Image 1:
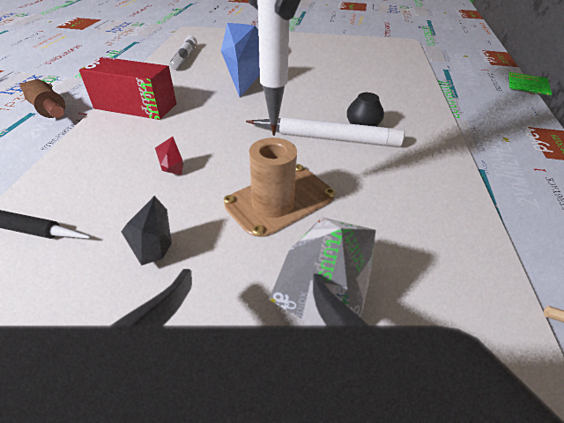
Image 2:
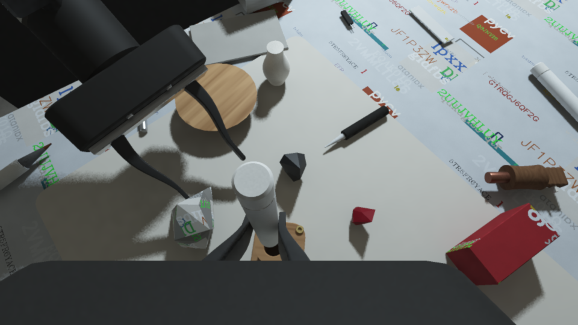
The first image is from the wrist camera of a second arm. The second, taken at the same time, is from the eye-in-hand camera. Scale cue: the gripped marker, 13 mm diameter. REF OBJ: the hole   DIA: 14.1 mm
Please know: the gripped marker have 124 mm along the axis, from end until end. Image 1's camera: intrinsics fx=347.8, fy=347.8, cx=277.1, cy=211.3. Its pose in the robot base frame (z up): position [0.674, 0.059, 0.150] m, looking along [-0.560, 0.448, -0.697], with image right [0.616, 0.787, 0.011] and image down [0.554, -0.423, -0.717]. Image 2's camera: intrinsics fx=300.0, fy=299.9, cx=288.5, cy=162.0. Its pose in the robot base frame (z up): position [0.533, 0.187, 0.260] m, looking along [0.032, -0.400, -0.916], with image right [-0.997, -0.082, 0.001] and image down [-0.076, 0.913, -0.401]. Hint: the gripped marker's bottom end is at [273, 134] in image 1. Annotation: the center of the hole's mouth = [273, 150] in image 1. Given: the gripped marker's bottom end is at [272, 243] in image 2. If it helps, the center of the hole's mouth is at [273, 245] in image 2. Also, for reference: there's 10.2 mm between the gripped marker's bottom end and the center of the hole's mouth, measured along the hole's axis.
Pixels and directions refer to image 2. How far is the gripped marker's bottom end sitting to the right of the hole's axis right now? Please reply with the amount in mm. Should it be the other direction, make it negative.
-1
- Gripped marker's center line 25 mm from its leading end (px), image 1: [273, 89]
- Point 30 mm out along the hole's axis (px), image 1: [273, 99]
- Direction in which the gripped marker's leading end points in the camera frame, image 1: [-0.01, 0.72, 0.70]
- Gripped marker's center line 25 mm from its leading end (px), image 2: [270, 237]
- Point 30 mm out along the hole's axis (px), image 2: [271, 238]
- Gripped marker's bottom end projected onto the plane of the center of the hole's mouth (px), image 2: [272, 245]
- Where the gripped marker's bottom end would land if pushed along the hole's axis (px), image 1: [273, 151]
